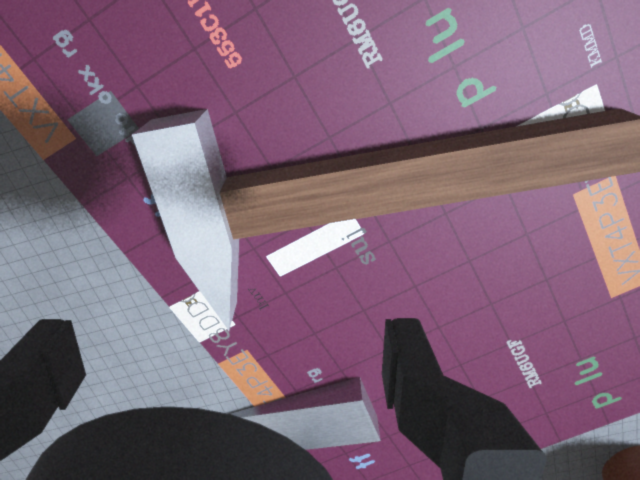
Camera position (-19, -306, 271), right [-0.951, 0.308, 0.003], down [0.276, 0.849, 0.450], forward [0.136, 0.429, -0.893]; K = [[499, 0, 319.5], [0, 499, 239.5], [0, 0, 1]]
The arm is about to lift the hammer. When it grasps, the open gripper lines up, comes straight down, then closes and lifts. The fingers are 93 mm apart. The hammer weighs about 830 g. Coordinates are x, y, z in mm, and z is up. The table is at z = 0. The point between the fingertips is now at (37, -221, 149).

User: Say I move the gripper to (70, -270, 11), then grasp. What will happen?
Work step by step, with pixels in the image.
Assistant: Open fingertips: (87, 122) and (266, 121)
Their height above the table: 11 mm
Way in: clear.
The fingers overlap it by 20 mm from their tips.
Width at the pads: 33 mm
Once gripped, the pads press on it about 5° from head-on.
Weight: about 830 g
Center of mass: (223, 205), 48 mm horizontally from the middle of where it's gripped
That's more twist than the pads can resist.
Answer: It swings in the fingers, since they grip too far from its center of mass.
